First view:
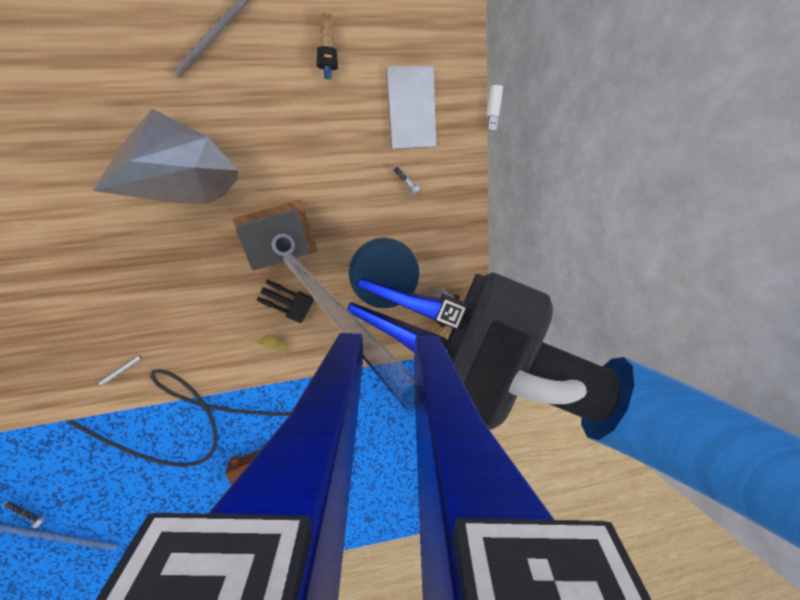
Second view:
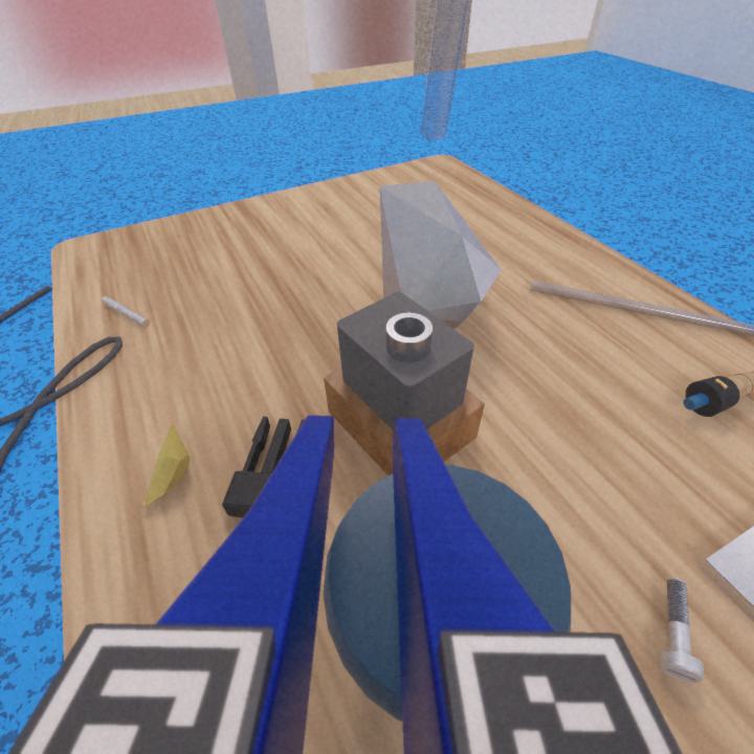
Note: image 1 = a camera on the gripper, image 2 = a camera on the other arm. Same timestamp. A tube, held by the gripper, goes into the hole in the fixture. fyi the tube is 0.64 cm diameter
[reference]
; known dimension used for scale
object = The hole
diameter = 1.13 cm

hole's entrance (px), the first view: [283, 244]
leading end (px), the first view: [288, 258]
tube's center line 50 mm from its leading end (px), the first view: [306, 278]
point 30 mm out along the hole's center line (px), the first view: [281, 251]
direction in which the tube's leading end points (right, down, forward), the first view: [-0.41, -0.28, 0.87]
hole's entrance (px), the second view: [409, 327]
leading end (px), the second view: [433, 133]
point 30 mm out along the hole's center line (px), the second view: [412, 252]
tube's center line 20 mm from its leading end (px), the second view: [447, 35]
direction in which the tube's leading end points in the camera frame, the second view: [-0.04, 0.54, 0.84]
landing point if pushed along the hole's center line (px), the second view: [419, 337]
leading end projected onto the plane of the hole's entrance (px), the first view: [292, 243]

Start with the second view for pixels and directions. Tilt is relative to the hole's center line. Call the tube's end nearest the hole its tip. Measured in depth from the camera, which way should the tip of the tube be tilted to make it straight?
Toward the camera

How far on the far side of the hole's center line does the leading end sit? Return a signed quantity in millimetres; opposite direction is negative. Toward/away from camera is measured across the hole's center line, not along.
-5

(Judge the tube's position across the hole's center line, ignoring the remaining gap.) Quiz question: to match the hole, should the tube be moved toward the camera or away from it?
Away from it

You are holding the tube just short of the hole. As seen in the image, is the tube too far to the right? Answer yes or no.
Yes

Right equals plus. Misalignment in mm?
4 mm

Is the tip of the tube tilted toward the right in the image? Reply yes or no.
no

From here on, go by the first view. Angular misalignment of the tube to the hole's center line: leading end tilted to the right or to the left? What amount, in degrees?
left, 11.2°

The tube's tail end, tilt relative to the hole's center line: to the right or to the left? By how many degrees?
right, 11.2°
